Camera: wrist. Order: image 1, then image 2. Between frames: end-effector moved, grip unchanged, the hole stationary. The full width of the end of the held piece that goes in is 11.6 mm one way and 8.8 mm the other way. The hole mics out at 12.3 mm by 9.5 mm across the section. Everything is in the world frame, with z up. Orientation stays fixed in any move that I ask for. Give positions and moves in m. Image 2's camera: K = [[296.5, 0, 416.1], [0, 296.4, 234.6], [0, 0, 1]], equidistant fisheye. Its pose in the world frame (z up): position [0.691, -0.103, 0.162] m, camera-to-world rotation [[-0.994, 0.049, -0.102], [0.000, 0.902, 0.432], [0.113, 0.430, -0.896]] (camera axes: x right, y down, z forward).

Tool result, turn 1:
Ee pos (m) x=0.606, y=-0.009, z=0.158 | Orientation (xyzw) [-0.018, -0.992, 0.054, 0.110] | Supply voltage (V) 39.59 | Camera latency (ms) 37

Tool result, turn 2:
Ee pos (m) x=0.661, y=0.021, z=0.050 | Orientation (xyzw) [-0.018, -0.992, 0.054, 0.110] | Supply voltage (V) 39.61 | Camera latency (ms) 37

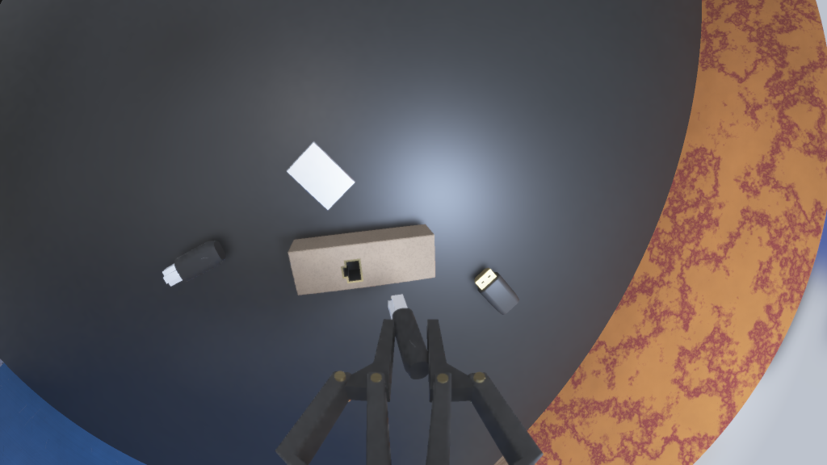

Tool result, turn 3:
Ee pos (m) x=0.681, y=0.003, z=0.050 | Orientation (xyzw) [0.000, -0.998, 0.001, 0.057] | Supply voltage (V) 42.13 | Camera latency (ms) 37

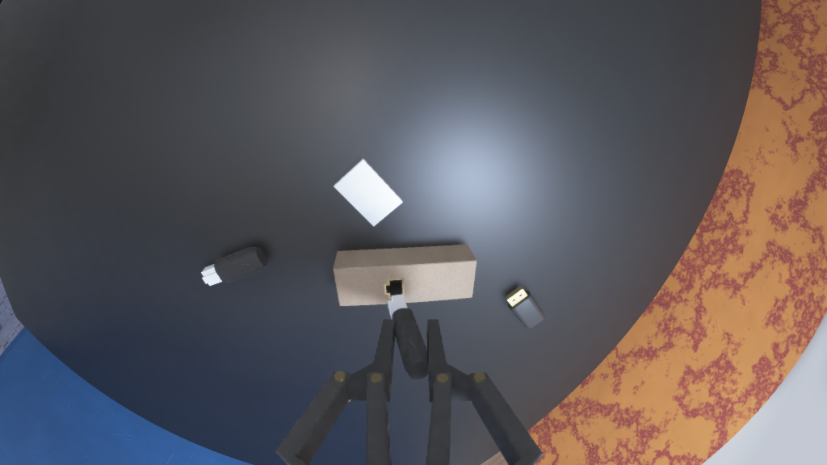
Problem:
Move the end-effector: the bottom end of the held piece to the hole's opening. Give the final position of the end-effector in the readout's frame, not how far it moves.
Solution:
x=0.681, y=-0.002, z=0.043
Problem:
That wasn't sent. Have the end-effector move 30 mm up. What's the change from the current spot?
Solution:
x=0.000, y=0.000, z=0.030
